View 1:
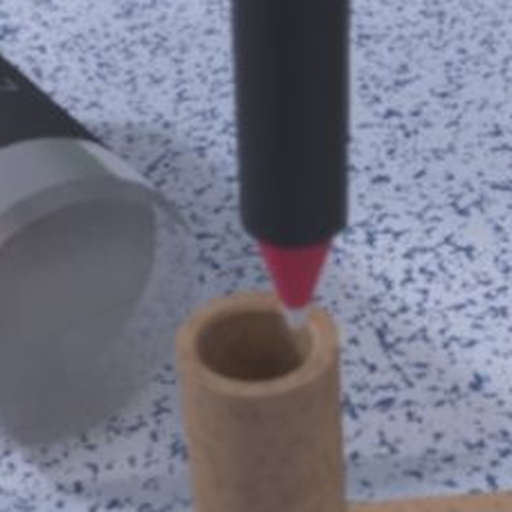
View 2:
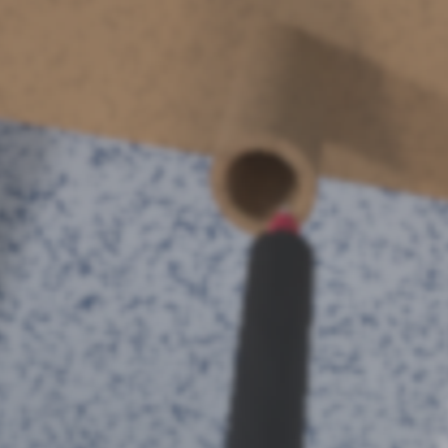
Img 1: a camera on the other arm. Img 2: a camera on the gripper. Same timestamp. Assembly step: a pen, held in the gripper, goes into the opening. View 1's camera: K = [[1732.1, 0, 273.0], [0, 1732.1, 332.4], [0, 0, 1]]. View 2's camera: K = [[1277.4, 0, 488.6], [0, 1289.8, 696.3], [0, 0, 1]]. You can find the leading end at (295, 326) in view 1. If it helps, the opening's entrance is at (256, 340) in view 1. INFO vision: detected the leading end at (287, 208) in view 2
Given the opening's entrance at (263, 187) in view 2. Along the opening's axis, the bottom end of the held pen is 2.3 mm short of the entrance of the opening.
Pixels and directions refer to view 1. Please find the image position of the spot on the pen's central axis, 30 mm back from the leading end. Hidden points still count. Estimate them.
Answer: (291, 37)
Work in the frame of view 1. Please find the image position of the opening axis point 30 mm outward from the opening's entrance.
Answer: (233, 49)
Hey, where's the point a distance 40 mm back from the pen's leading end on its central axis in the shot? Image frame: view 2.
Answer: (270, 387)
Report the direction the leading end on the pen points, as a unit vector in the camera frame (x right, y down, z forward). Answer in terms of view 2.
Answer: [-0.05, -0.77, 0.64]
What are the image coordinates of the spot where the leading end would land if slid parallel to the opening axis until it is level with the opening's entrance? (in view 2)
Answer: (288, 200)
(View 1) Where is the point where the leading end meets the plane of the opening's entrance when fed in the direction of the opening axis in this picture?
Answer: (297, 346)
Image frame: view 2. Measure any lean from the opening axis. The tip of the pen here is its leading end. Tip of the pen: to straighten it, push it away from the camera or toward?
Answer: Away
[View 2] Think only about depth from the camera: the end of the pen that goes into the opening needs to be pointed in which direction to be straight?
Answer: Away from the camera
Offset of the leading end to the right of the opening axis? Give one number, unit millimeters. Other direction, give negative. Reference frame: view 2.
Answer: 3.7
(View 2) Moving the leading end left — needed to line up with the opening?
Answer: yes
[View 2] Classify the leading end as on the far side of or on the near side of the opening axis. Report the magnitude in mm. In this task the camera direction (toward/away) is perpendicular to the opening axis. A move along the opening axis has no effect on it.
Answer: far side, 0.9 mm
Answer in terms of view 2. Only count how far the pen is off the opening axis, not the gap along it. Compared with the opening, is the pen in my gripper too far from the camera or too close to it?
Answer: It's too far from the camera.
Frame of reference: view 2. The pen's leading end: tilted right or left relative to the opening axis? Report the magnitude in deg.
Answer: left, 2 degrees
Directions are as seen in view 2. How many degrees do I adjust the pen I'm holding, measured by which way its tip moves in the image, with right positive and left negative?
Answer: 2°
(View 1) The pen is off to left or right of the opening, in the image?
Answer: Right
